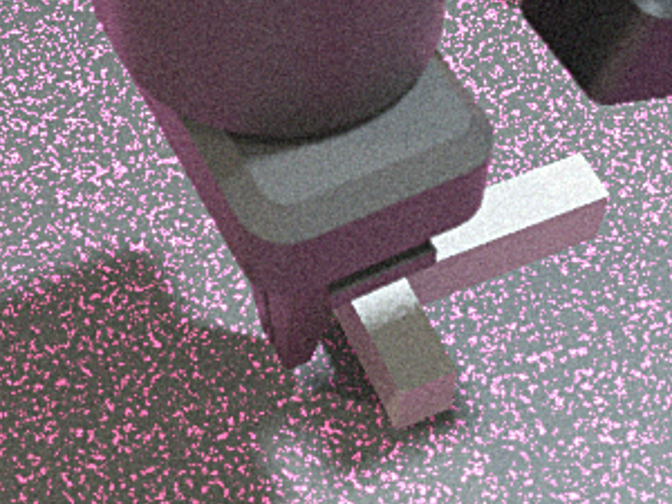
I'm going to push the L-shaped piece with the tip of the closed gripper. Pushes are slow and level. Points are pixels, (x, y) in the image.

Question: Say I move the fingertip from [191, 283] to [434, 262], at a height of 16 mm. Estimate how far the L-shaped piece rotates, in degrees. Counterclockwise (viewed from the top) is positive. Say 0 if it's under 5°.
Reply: 0
